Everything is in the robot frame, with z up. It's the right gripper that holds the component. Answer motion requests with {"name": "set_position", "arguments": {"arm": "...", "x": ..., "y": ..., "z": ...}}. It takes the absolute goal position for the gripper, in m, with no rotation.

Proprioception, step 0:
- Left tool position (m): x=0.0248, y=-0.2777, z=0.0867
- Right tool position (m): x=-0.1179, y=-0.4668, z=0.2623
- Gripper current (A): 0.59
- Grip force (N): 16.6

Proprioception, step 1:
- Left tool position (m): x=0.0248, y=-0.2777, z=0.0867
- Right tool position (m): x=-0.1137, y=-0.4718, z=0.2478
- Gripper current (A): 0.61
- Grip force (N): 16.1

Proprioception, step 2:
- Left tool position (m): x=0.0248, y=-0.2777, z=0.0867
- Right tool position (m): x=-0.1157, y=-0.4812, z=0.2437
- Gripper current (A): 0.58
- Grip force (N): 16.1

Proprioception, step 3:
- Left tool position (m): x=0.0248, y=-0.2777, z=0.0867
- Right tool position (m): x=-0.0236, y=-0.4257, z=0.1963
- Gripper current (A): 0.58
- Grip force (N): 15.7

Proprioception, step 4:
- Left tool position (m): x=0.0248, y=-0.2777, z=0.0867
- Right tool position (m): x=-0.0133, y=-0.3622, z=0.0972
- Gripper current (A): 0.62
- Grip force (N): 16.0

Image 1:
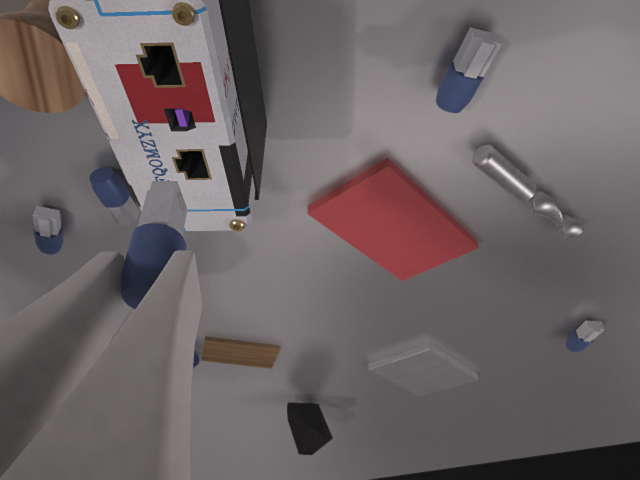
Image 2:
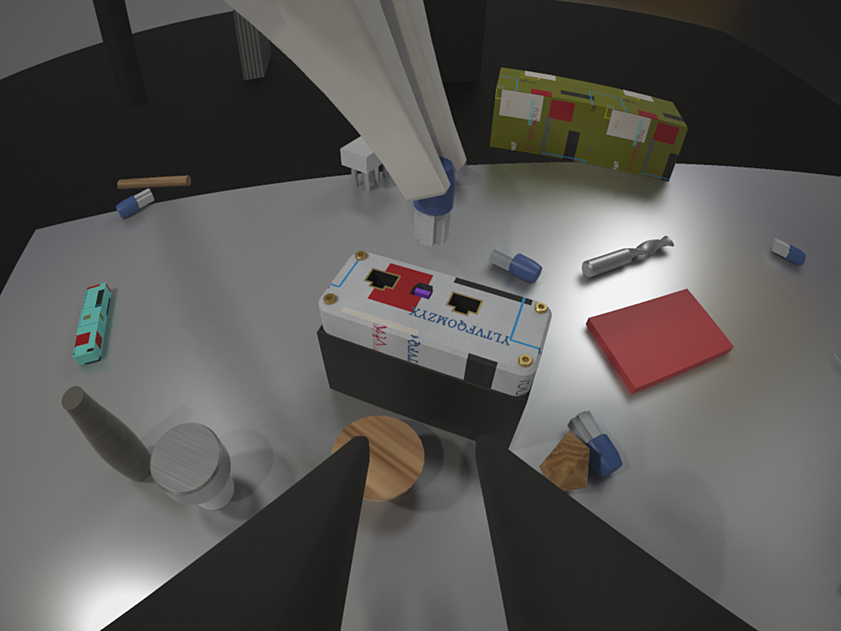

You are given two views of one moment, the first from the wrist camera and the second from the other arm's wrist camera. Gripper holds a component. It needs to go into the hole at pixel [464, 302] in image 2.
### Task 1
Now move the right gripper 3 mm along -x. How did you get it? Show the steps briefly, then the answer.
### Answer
Now at x=-0.0133, y=-0.3622, z=0.0972
Move by x=-0.0030, y=0.0000, z=0.0000
x: -0.0133 - 0.0030 = -0.0163
y: -0.3622 + 0.0000 = -0.3622
z: 0.0972 + 0.0000 = 0.0972
=> {"name": "set_position", "arguments": {"arm": "right", "x": -0.0163, "y": -0.3622, "z": 0.0972}}
